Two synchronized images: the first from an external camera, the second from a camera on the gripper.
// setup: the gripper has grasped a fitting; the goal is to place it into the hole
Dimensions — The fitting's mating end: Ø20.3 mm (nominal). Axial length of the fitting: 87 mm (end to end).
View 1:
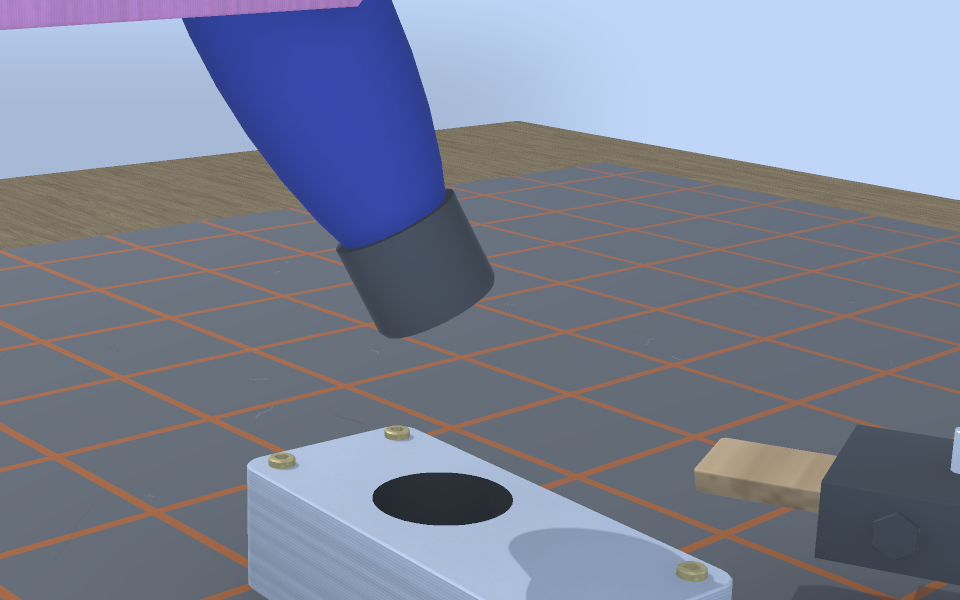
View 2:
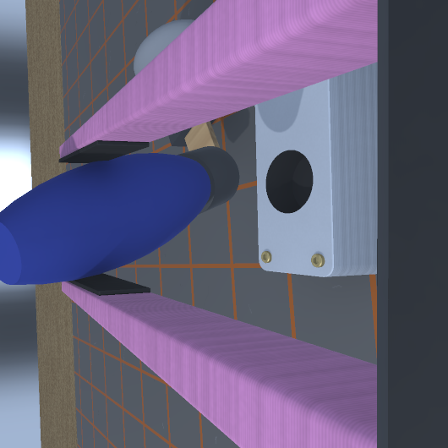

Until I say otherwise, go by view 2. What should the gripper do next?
Swing the fitting's tail end 12° up in the image and 25° farther from the camera, pivoting on its tip. Shift the fitting 2 mm down in the image and 3 mm farther from the camera. Then slide it straight in.

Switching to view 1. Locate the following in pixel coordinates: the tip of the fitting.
(438, 306)

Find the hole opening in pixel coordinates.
(442, 497)

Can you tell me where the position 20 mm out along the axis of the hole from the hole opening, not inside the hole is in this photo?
(445, 381)

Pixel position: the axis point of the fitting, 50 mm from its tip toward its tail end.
(290, 17)

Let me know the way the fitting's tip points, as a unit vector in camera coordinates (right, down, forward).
[0.43, 0.86, 0.27]

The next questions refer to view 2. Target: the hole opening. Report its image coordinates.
(287, 181)

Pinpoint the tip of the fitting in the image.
(212, 175)

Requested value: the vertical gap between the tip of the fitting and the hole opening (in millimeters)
33 mm

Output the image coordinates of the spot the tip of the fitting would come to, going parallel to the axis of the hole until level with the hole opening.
(293, 176)

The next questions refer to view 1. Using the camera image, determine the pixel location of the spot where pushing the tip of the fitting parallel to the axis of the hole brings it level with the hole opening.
(434, 504)
